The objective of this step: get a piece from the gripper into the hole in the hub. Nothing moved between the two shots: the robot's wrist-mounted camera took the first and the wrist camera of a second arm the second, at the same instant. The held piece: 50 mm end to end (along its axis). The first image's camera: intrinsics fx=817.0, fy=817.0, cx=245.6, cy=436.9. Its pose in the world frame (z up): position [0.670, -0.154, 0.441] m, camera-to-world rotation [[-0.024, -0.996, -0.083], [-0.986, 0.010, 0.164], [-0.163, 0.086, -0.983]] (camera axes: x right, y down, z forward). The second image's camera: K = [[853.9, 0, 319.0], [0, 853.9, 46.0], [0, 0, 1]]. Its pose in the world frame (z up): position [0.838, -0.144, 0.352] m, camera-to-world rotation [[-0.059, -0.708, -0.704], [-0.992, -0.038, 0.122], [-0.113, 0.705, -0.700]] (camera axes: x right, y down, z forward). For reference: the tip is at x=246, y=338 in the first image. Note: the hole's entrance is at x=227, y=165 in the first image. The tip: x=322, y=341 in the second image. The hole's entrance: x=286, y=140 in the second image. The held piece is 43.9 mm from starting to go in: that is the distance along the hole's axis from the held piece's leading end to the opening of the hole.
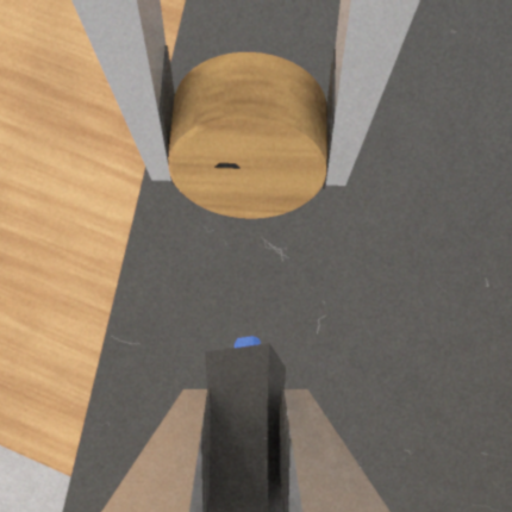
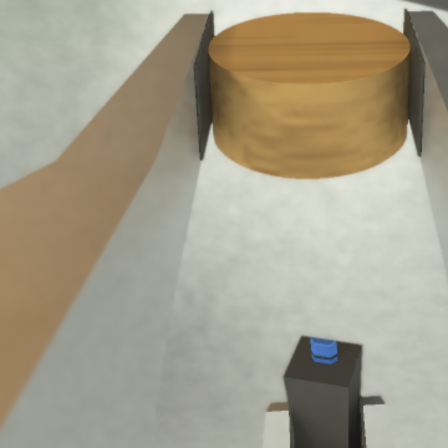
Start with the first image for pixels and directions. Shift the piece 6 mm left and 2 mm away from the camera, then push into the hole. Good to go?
No. Swing the piece's rear end 3° left, pivoting on its tip. Twist it 18° clockwise, as seen from its rear end. Then make that move, and slide it straight in.
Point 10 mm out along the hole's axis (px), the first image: x=225, y=203
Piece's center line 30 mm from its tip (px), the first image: x=246, y=479
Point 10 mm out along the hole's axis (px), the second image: x=287, y=188
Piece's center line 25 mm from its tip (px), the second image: x=328, y=437
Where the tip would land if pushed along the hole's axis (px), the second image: x=320, y=145
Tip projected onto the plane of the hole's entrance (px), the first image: x=255, y=160
